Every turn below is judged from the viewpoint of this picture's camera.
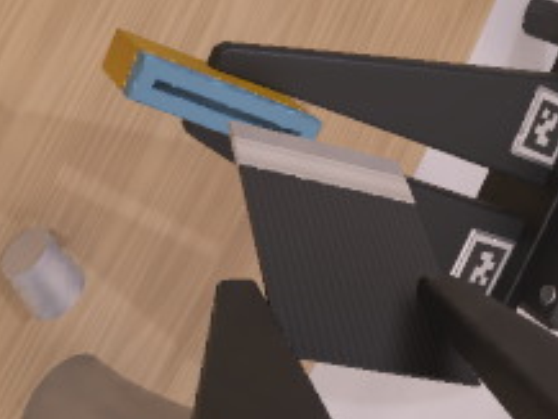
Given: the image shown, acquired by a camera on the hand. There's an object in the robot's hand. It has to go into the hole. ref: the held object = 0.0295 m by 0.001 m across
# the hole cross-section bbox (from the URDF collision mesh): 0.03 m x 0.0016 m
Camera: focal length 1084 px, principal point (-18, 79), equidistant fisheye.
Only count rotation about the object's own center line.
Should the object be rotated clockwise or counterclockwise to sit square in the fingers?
Counterclockwise
